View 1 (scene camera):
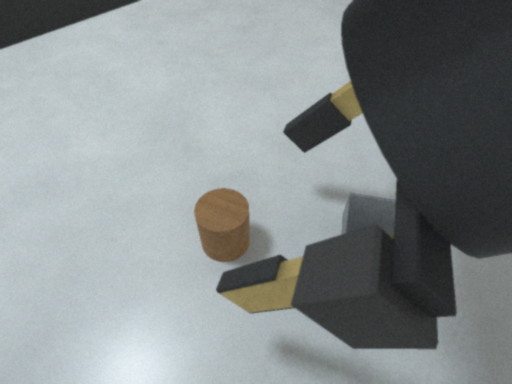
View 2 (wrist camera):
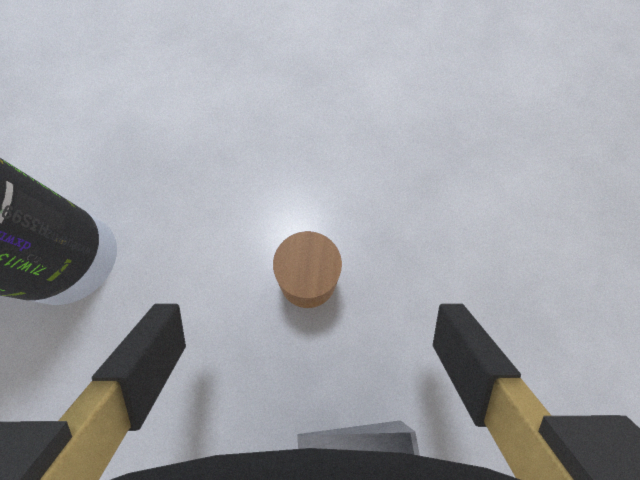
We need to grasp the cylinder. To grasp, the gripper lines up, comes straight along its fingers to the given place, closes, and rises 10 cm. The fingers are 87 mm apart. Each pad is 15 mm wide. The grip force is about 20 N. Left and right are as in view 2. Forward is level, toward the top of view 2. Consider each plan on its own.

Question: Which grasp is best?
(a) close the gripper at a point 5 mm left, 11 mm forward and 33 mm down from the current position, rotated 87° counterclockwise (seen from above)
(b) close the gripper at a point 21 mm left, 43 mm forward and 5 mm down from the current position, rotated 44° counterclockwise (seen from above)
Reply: (a)

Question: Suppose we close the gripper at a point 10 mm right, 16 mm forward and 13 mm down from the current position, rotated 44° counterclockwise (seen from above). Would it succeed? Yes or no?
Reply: No

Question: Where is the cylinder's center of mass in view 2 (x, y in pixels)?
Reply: [307, 272]
